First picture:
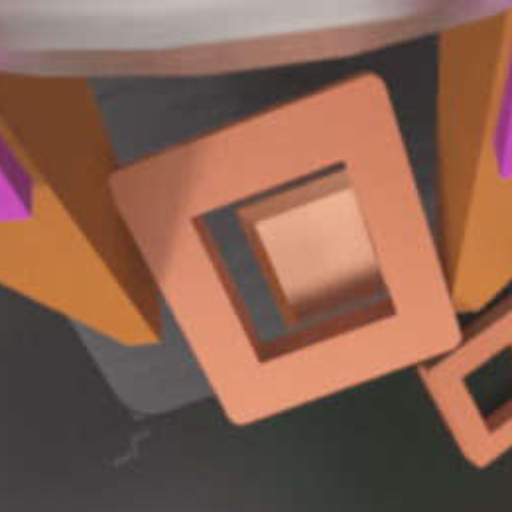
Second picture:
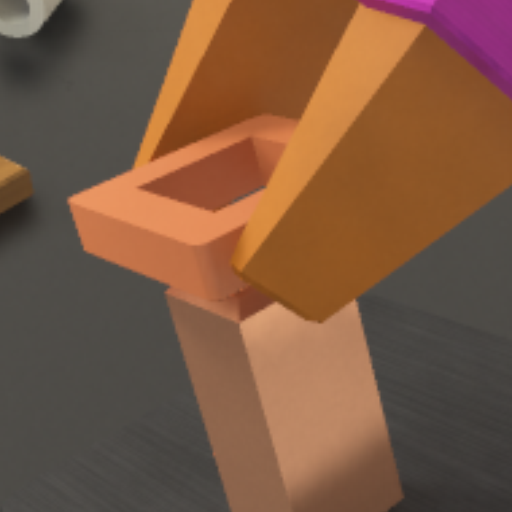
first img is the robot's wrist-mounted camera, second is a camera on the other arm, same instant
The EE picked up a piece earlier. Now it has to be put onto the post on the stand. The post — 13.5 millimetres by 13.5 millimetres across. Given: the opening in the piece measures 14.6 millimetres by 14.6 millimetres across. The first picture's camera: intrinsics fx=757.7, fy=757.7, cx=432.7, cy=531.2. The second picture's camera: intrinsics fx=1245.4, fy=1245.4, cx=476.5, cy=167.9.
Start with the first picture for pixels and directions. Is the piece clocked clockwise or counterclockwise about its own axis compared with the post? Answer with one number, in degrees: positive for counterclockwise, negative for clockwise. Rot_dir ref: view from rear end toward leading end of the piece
0

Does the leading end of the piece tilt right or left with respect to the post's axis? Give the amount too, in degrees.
0°

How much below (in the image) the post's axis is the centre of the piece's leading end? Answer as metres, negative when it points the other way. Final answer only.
-0.0013

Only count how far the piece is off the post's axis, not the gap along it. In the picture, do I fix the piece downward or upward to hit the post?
Fix it downward in the picture.

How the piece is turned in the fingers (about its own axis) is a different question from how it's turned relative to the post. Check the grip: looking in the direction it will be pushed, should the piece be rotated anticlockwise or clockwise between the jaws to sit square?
It should be rotated clockwise between the jaws.

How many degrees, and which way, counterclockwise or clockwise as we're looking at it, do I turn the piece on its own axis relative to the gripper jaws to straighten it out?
14 degrees clockwise

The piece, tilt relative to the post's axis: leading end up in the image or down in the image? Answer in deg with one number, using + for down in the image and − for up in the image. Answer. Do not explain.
0

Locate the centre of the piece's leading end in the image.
(299, 252)

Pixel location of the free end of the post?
(322, 256)

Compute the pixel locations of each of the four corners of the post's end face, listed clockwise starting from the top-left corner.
(254, 224), (351, 187), (386, 286), (296, 319)

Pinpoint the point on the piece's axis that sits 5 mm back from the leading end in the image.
(299, 266)

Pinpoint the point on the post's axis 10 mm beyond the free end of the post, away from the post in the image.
(325, 283)

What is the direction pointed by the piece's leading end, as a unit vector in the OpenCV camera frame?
[-0.14, -0.56, 0.82]

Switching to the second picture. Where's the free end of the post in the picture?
(251, 264)

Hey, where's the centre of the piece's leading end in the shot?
(248, 223)

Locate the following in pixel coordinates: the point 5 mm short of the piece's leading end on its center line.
(236, 179)

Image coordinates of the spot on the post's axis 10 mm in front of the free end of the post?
(227, 174)

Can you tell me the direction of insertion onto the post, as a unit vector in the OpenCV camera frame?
[0.18, 0.91, 0.36]

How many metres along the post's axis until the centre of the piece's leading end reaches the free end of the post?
0.0034 m

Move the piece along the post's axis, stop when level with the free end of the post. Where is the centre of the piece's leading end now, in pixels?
(256, 253)

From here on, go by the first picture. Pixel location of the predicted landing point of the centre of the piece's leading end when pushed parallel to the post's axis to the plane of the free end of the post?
(299, 244)

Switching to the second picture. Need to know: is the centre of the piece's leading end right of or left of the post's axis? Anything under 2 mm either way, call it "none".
none
